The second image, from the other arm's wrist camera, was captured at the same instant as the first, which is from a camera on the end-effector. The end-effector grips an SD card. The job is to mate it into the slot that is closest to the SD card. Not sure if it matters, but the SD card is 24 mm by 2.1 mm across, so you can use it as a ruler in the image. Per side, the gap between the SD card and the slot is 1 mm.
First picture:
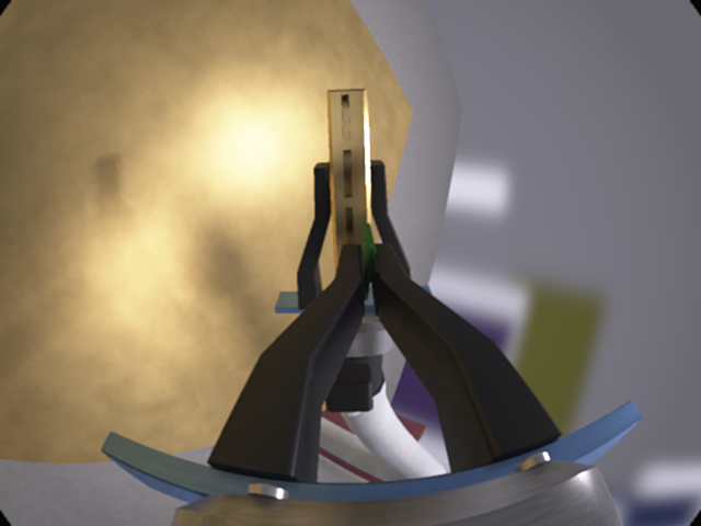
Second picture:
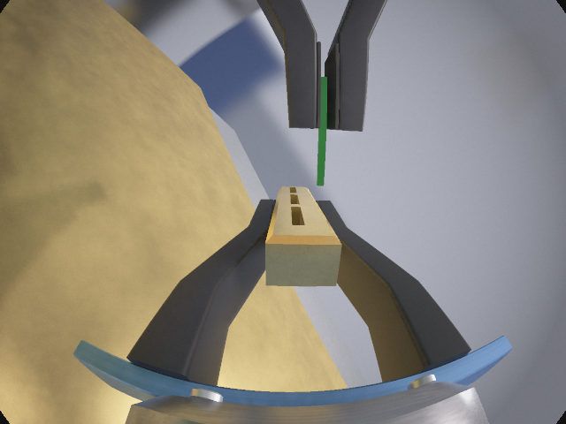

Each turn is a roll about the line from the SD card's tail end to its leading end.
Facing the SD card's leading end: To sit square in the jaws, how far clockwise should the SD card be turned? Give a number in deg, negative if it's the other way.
8
